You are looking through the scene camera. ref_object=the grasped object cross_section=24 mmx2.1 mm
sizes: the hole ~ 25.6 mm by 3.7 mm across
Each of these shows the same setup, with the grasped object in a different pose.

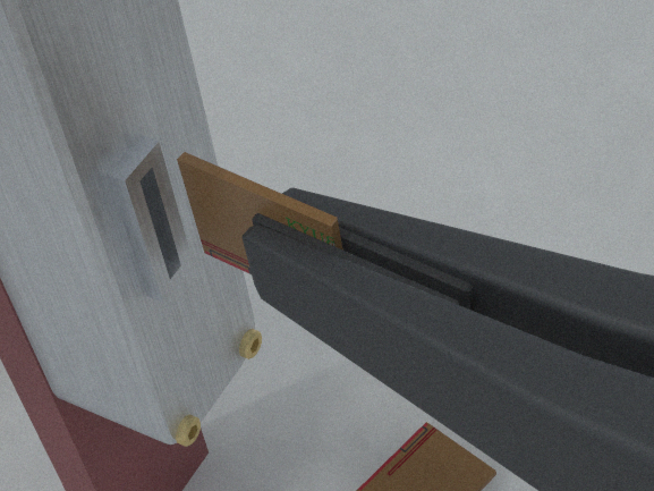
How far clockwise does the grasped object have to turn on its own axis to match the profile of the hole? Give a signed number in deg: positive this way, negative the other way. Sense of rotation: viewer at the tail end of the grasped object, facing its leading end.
0
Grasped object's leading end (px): (193, 203)
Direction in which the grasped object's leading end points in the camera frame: [-0.86, -0.38, 0.35]

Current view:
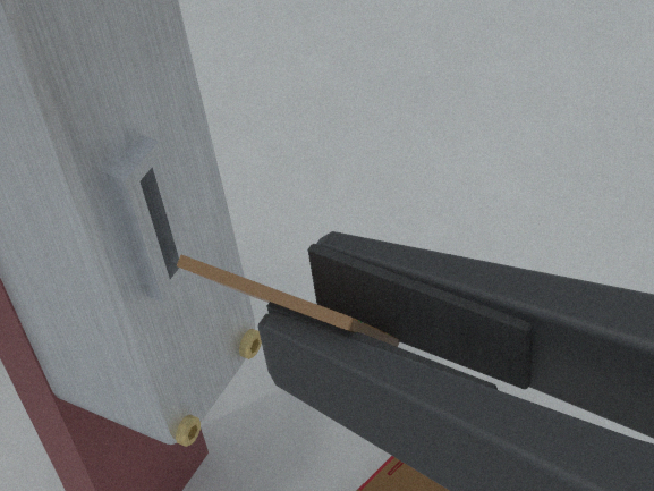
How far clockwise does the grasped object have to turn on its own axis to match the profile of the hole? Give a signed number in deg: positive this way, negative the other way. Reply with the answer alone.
32
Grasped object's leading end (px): (210, 273)
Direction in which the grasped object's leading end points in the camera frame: [-0.90, -0.32, 0.29]

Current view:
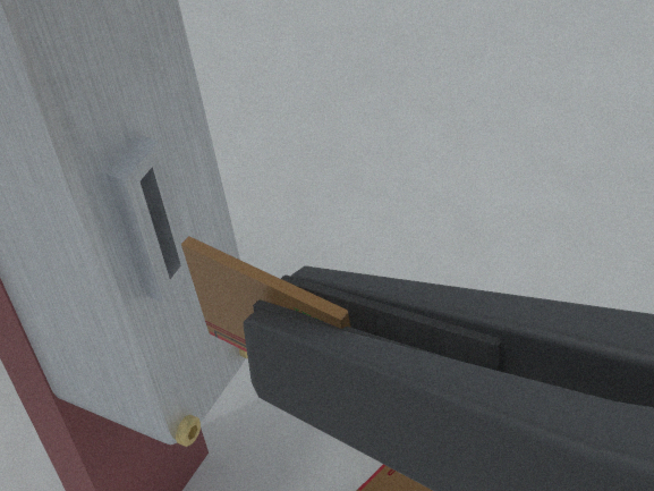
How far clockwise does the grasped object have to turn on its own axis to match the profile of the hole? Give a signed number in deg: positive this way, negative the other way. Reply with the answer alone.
1
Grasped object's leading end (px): (198, 286)
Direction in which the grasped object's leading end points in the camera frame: [-0.86, -0.39, 0.34]

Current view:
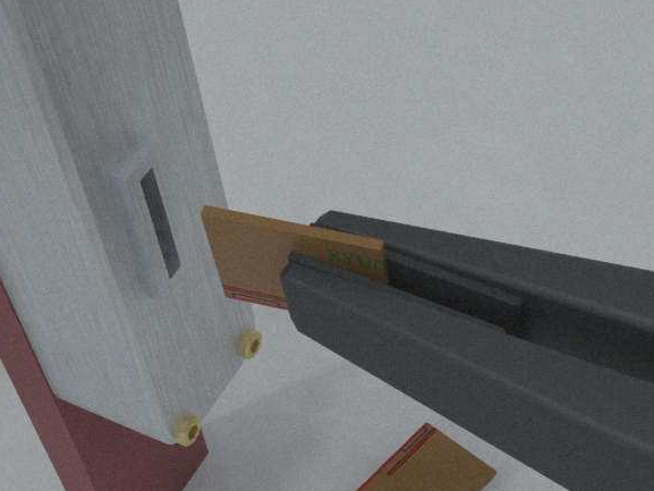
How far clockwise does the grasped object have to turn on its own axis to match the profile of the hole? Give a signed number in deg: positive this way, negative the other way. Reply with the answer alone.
3
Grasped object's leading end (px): (214, 252)
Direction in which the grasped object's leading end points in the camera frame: [-0.96, -0.20, 0.17]

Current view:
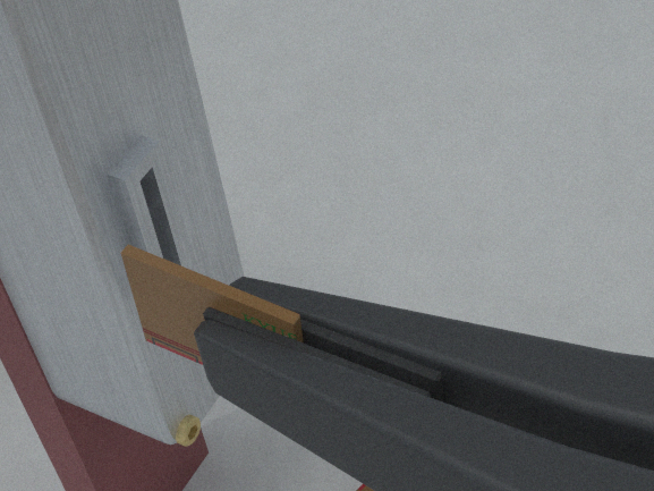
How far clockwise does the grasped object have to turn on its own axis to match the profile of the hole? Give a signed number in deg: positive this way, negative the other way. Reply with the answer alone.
0
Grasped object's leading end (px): (136, 293)
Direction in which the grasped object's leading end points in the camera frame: [-0.90, -0.36, 0.24]

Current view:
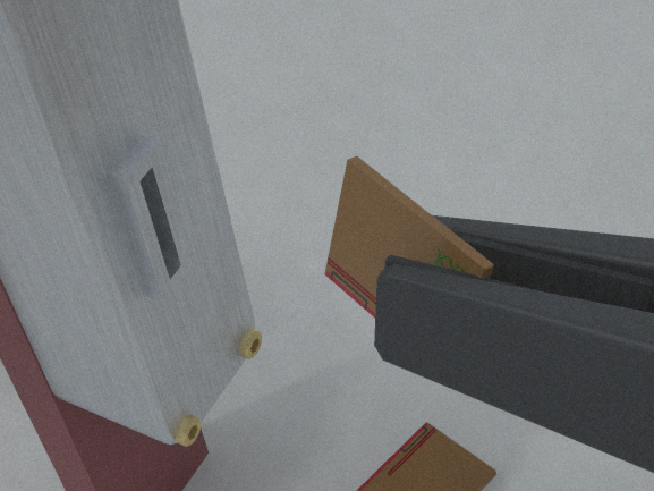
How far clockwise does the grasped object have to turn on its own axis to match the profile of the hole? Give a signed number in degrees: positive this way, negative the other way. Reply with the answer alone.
-18
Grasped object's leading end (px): (339, 216)
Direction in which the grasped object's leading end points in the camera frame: [-0.69, -0.57, 0.44]

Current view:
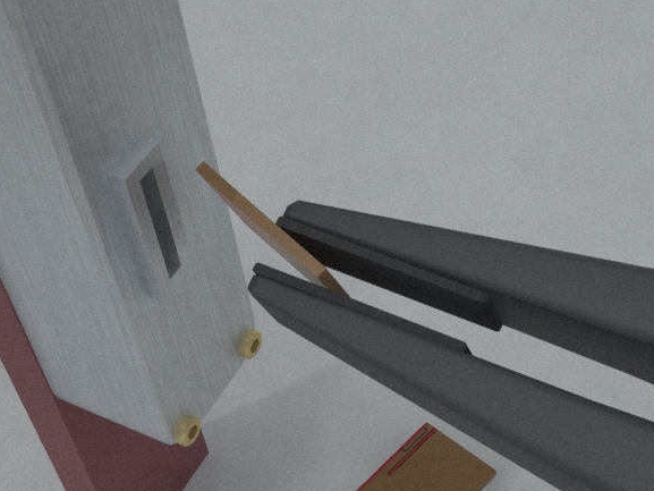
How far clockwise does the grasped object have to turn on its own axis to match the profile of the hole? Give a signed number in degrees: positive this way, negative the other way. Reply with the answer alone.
21
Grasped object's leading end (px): (224, 193)
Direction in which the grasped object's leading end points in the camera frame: [-0.71, -0.60, 0.38]

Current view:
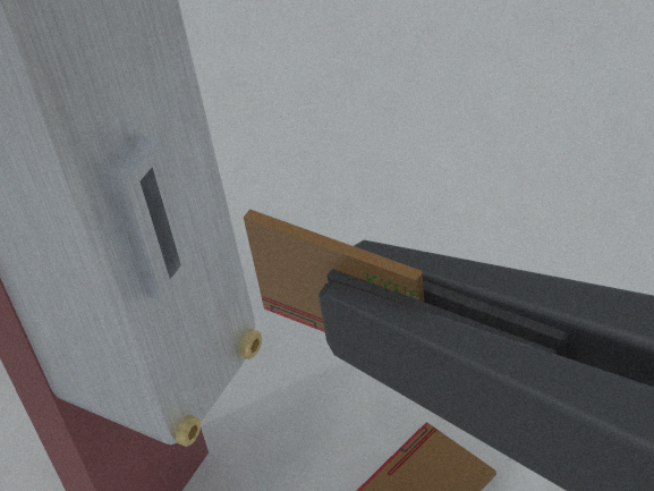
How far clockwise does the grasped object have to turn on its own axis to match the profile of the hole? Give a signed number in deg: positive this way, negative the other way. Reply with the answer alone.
0
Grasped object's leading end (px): (256, 260)
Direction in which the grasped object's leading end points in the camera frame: [-0.90, -0.33, 0.28]
